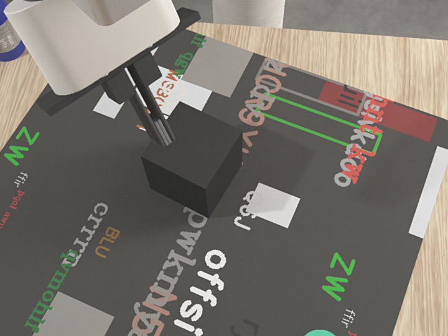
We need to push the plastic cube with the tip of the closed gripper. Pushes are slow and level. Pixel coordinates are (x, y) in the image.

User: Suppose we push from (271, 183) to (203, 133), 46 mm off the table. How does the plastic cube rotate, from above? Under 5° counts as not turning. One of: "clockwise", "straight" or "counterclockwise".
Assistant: counterclockwise
